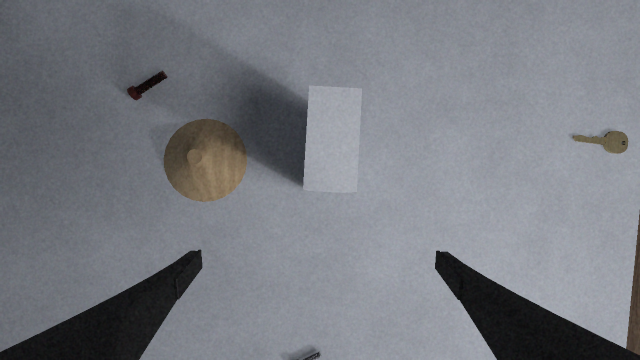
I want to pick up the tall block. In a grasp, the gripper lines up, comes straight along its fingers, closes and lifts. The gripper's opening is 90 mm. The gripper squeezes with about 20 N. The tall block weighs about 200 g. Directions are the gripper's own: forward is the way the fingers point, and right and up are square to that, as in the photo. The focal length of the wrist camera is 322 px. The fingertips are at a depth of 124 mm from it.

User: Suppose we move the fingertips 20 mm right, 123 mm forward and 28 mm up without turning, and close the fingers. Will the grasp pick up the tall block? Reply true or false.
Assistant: true

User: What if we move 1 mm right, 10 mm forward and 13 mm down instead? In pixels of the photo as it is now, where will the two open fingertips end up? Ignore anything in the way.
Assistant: (216, 276) and (427, 277)

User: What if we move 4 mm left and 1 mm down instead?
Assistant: (191, 260) and (423, 261)

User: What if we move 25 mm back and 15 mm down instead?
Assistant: (177, 336) and (458, 337)

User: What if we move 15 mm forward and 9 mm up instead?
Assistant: (213, 222) and (424, 223)

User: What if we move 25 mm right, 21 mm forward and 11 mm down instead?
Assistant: (274, 260) and (471, 261)

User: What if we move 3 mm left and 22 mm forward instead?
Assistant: (212, 236) and (411, 237)
